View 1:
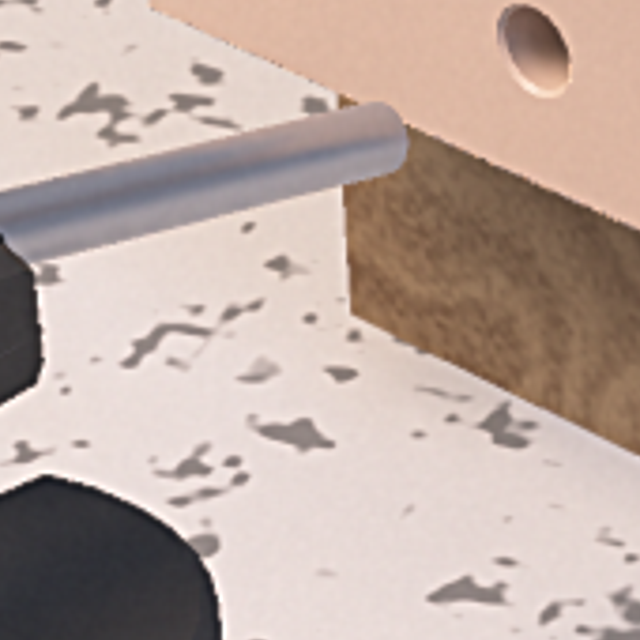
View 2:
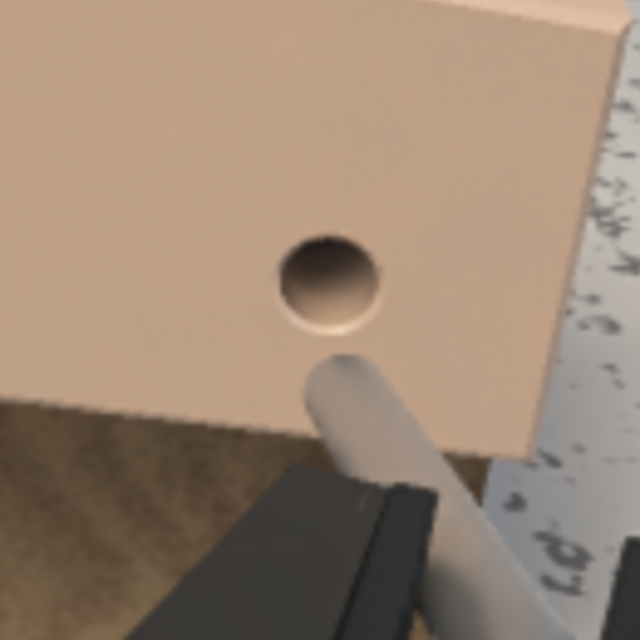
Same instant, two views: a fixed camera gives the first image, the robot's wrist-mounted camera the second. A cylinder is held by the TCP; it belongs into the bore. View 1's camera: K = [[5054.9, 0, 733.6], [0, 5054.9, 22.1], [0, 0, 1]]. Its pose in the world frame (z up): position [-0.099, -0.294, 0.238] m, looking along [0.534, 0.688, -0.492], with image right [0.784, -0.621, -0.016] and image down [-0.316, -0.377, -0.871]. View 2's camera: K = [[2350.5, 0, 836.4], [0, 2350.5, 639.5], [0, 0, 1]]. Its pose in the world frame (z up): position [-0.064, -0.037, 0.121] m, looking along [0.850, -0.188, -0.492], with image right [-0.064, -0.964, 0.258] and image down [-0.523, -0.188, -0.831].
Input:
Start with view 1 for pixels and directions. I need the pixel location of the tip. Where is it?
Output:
(380, 137)
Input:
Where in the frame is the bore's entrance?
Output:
(533, 50)
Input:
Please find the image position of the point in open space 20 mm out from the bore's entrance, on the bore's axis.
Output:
(341, 158)
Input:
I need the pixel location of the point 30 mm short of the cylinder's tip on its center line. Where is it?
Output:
(81, 211)
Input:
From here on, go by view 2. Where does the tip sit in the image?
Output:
(345, 394)
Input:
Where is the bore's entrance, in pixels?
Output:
(329, 285)
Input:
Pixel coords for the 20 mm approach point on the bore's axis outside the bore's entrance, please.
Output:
(350, 423)
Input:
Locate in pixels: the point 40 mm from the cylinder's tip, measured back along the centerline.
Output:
(462, 578)
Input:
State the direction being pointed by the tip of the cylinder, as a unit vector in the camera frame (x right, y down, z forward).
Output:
[-0.33, -0.31, 0.89]
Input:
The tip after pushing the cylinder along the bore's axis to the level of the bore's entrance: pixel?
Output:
(329, 286)
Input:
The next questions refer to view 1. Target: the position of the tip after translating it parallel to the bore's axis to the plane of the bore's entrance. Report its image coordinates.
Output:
(533, 51)
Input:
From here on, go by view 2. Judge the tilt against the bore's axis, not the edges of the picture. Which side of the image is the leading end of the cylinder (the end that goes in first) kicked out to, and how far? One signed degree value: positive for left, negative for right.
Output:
6°
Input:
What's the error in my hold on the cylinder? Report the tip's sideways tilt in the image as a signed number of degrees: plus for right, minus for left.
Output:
-6°
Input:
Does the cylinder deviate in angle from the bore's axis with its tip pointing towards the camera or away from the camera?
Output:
away
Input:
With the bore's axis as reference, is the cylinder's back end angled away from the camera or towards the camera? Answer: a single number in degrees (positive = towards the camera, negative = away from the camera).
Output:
14
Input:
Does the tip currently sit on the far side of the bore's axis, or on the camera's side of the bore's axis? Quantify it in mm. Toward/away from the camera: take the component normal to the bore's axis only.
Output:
far side, 0.1 mm
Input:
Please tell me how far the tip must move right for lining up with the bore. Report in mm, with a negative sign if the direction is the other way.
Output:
0.0
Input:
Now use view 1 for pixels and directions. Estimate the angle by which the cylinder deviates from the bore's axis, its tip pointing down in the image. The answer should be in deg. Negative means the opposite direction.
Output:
10
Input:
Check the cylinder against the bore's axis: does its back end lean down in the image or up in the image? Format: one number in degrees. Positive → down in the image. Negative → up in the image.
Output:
-10
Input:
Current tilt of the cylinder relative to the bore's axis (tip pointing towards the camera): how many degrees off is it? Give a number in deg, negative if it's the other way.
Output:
-11
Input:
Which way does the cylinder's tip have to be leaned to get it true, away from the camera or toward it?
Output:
Toward
